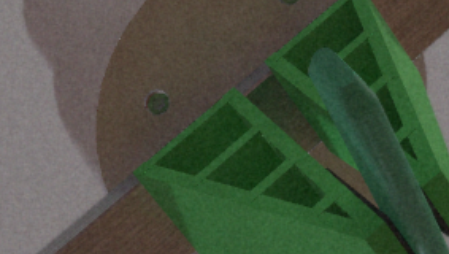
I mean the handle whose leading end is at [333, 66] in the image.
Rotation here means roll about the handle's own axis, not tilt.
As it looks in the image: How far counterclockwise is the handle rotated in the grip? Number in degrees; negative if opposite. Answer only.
-4

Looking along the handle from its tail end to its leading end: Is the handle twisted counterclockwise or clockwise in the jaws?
counterclockwise

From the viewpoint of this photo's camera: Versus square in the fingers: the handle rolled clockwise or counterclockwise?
clockwise
